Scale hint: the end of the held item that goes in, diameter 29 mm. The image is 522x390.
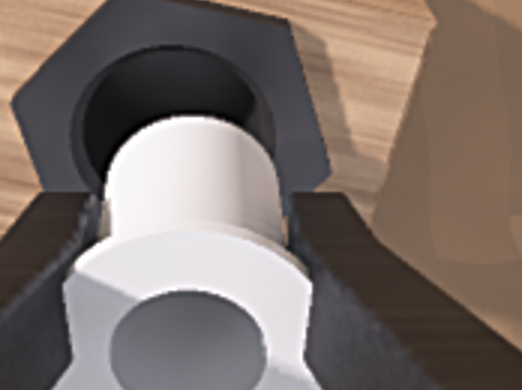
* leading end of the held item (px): [192, 192]
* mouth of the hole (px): [172, 139]
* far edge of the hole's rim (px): [169, 219]
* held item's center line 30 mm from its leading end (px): [188, 335]
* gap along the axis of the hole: 12.0 mm
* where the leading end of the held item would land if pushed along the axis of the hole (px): [194, 151]
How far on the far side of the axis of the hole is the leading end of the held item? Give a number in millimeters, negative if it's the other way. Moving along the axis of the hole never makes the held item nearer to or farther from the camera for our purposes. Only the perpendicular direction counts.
2.2
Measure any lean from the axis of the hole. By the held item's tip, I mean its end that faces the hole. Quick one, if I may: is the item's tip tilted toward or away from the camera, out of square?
Toward
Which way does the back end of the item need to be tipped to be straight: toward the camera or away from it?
The back end needs to be tipped toward the camera.
